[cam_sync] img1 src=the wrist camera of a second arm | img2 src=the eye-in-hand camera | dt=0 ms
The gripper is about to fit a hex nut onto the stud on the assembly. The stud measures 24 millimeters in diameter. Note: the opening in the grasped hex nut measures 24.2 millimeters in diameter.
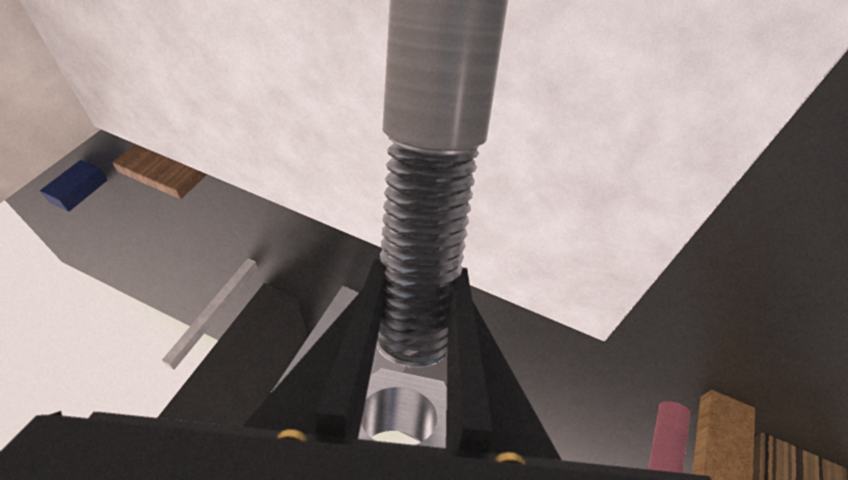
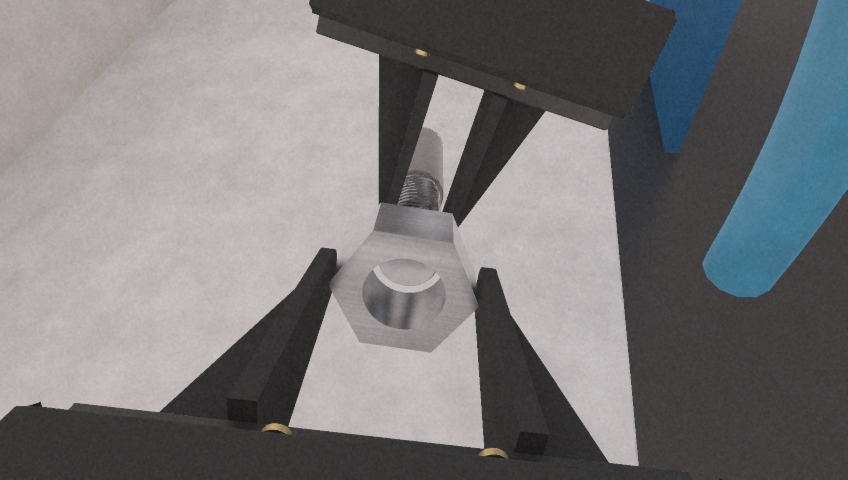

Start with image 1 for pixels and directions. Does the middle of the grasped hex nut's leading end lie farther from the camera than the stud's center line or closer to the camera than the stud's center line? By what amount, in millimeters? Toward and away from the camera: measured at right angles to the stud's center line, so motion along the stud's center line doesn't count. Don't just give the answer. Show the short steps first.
Image 1: leading end at (398, 414), stud at (412, 344)
Image 2: leading end at (408, 261), stud at (408, 260)
Let g be the gap along the axis, d the offset away from image 1's camera, and s the offset to the right in image 1
s ≈ -2.1 mm
In image 1 it looks 21.9 mm out along the axis: 0.78 g - 0.62 d - 0.01 s = 21.9
In image 2 it looks 0.2 mm out along the axis: 0.48 g + 0.86 d + 0.17 s = 0.2
Solving: g = 19.8 mm, d = -10.4 mm
Answer: 10.4 mm closer
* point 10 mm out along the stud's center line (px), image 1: (410, 368)
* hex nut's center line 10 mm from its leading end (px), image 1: (396, 437)
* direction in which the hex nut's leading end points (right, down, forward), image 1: [0.09, -0.89, -0.45]
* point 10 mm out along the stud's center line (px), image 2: (406, 274)
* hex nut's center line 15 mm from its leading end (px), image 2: (405, 285)
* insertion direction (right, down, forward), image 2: [0.03, -0.44, 0.90]
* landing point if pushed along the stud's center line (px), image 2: (411, 235)
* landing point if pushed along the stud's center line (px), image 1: (403, 365)
